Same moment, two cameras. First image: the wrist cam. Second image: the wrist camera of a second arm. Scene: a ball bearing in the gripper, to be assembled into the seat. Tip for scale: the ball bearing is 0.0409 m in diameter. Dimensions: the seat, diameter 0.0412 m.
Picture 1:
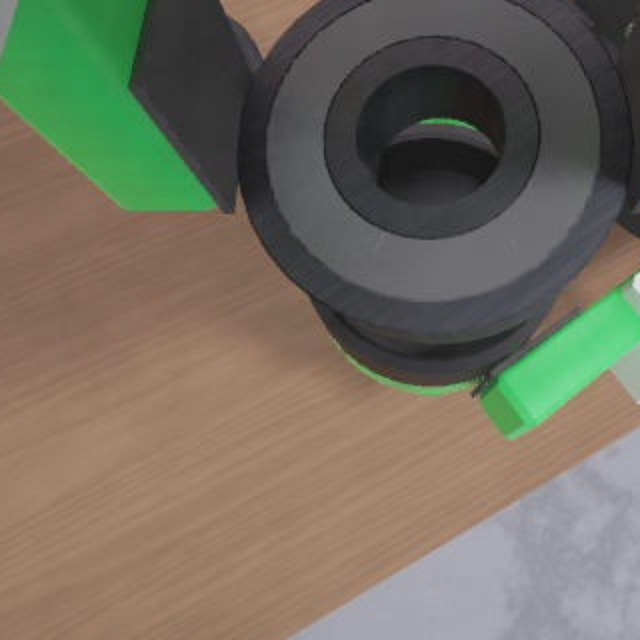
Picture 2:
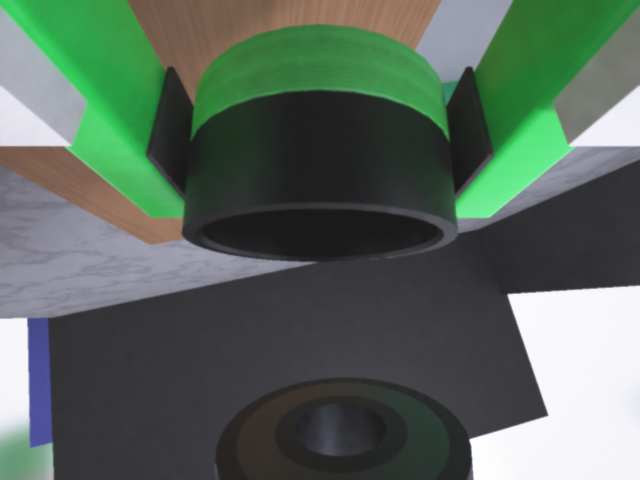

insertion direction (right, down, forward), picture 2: [0.00, -0.98, 0.21]
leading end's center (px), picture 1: (439, 176)
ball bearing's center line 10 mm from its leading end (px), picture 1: (432, 145)

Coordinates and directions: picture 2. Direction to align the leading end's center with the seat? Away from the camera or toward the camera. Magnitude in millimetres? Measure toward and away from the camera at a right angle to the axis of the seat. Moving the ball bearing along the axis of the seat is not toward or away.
toward, 2.7 mm

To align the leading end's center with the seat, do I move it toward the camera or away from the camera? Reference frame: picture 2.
toward
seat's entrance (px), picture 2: (320, 244)

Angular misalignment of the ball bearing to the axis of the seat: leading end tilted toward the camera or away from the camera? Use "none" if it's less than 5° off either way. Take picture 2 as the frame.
toward

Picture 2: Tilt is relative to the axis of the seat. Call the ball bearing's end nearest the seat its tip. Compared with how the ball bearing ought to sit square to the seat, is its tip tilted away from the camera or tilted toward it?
Toward it
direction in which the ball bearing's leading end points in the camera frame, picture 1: [0.07, 0.23, 0.97]
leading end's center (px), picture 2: (340, 425)
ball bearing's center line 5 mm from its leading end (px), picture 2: (342, 455)
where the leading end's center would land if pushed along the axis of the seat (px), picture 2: (338, 247)
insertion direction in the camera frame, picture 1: [-0.03, 0.37, 0.93]
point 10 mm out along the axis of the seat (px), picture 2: (320, 299)
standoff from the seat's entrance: 31.4 mm

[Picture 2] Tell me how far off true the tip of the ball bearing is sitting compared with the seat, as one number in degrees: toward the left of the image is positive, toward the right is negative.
3°

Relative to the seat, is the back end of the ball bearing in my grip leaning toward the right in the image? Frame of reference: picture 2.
Yes
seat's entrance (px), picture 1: (433, 238)
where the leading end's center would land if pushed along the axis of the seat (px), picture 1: (433, 261)
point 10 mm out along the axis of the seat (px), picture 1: (435, 214)

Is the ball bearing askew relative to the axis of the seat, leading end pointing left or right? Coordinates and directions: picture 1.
right

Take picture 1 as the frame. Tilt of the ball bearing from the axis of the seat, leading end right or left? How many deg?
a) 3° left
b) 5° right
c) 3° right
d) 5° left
b
